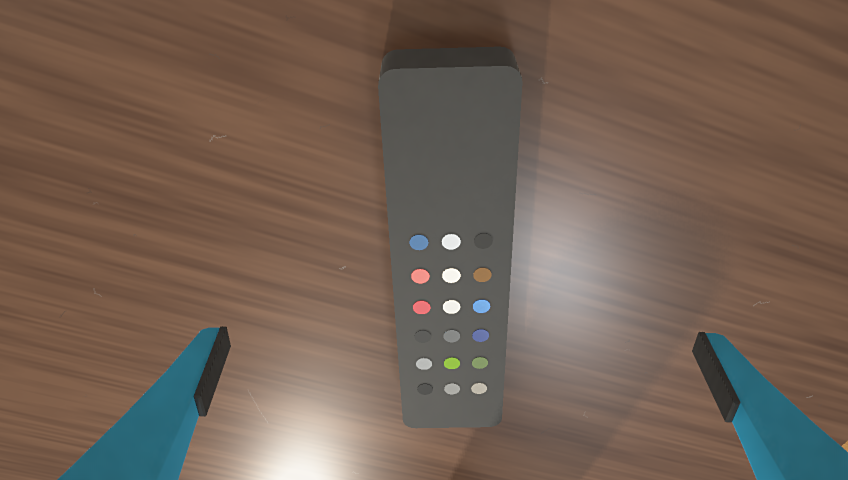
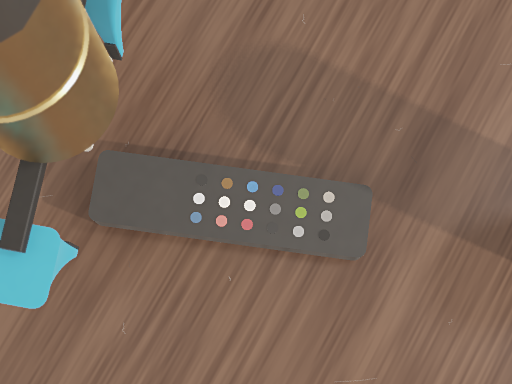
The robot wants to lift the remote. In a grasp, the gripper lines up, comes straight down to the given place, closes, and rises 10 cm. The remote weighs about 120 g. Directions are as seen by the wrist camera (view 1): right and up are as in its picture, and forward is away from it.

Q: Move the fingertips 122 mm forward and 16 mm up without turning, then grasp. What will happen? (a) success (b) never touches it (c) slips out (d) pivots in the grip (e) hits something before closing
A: a

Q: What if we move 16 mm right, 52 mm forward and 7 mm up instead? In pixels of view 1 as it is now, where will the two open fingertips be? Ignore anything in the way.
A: (339, 284) and (673, 287)

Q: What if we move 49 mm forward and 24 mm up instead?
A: (281, 227) and (620, 231)

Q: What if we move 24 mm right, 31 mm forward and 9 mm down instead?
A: (358, 352) and (735, 356)

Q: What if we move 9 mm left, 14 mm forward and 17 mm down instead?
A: (209, 399) and (630, 404)

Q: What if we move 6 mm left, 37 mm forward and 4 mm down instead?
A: (250, 328) and (614, 332)

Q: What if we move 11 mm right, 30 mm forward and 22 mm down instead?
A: (307, 403) and (688, 407)

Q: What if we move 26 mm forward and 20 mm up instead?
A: (261, 240) and (650, 245)
